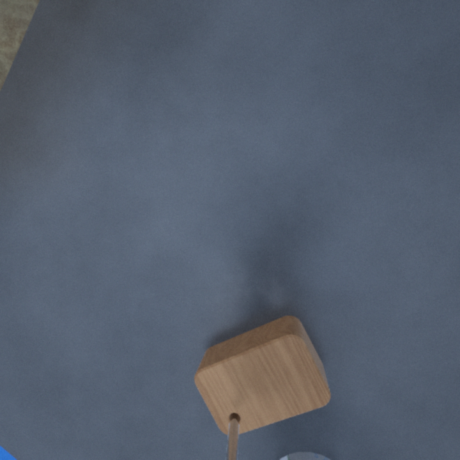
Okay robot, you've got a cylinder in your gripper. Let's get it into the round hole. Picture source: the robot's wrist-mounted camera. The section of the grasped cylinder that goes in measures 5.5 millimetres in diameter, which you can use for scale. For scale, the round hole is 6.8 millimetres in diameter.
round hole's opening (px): (234,418)

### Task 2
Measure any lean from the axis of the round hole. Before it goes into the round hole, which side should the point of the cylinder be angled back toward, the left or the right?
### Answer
It should be angled back toward the right.
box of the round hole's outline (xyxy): [229, 413, 240, 424]
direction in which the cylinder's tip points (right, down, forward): [0.07, -0.02, 1.00]

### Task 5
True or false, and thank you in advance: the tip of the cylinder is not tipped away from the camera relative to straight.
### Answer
False
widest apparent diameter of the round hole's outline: 12 px
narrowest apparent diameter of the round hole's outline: 10 px
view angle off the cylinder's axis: 36.1 degrees

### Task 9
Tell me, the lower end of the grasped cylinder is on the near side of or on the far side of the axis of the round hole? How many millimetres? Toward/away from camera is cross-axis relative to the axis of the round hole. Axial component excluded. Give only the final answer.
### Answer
6.6 mm to the near side
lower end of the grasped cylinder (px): (234,421)
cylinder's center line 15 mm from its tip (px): (232,442)
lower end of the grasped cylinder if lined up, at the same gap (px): (232,431)
